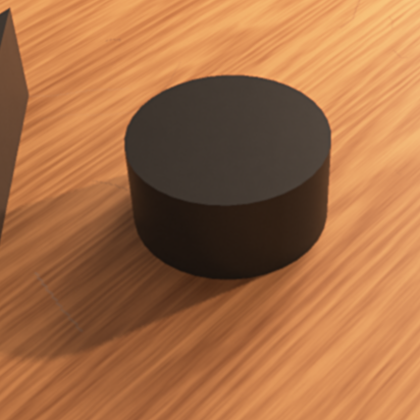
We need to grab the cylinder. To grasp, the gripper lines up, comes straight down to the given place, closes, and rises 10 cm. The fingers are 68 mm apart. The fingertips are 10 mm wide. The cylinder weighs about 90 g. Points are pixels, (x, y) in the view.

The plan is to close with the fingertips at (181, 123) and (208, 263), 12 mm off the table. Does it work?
Yes
